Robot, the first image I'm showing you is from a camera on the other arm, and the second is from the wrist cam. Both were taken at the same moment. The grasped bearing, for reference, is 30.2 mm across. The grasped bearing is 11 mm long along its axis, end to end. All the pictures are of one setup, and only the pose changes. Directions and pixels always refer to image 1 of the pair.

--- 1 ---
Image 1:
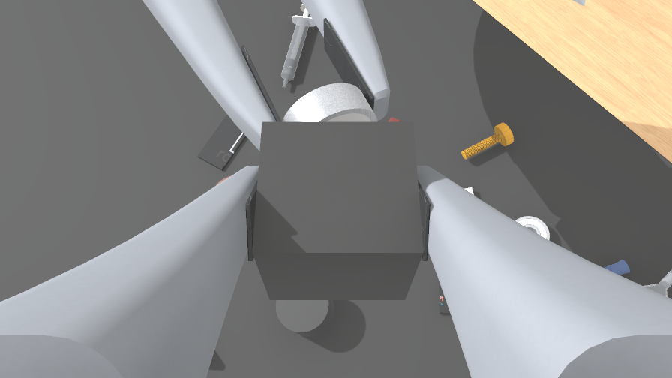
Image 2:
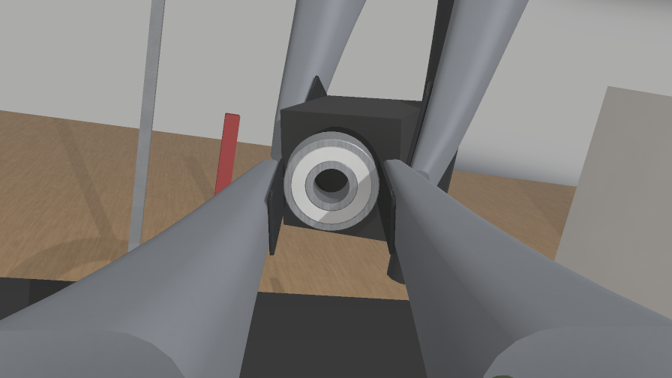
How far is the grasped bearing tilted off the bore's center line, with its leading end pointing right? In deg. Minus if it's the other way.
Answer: 24

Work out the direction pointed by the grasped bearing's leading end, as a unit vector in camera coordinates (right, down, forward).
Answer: [0.41, 0.80, -0.43]

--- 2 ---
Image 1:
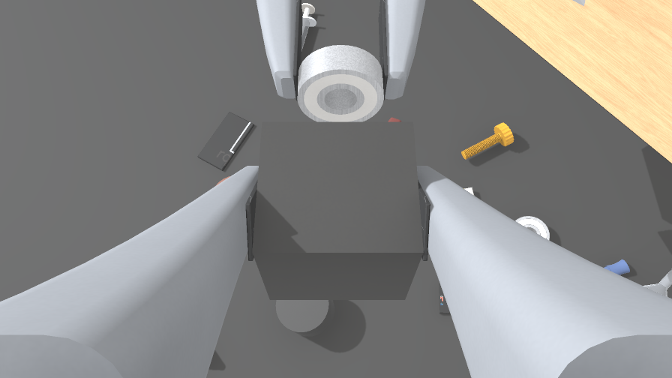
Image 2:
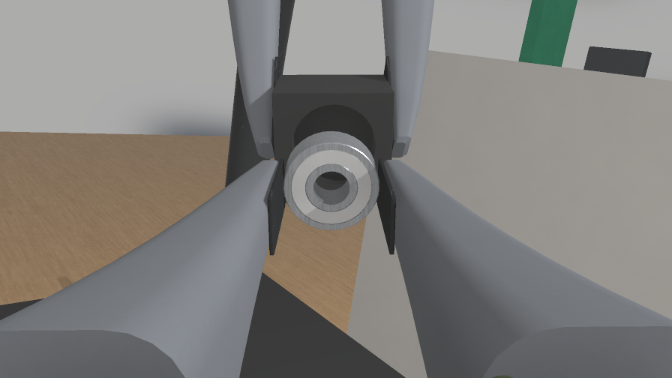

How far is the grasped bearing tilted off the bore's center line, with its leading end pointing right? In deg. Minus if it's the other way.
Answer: 0

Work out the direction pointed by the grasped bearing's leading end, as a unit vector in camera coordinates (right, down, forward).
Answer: [0.01, 0.86, -0.51]

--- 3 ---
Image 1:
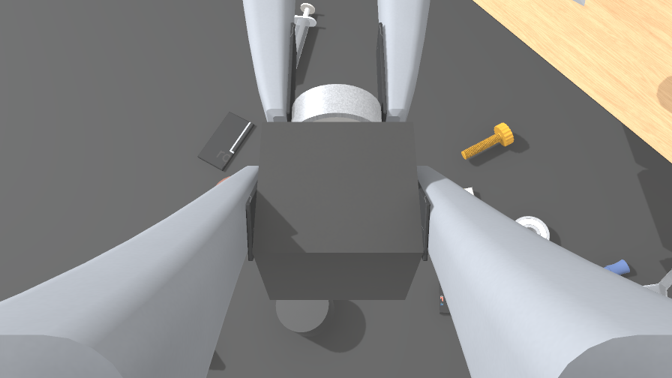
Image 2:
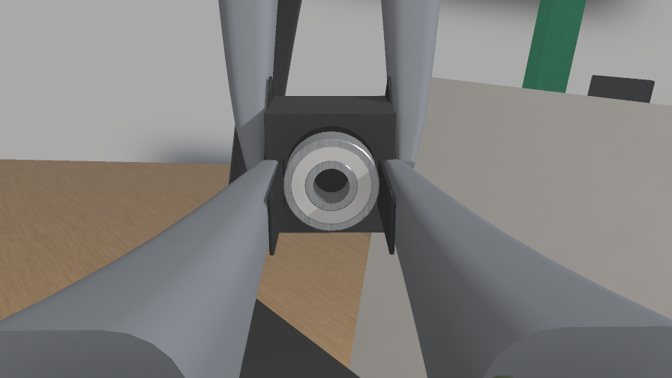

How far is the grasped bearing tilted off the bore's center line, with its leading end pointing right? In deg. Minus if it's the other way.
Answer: 0

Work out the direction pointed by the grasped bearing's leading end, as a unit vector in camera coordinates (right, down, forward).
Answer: [0.00, 0.89, -0.46]
